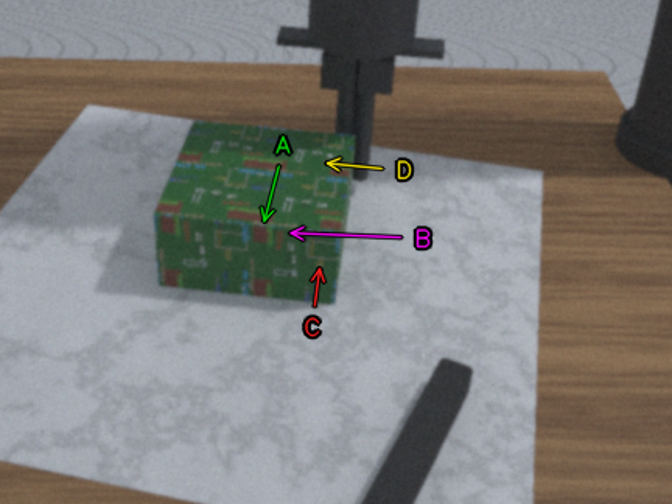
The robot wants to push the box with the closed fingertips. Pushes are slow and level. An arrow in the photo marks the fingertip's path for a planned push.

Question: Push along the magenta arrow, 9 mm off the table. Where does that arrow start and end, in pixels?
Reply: From (401, 237) to (291, 233)

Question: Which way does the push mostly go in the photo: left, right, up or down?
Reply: left

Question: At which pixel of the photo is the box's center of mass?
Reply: (260, 207)

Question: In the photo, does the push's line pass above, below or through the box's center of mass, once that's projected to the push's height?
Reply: Through it

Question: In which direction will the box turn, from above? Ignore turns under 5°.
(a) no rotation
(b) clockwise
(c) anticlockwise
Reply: a
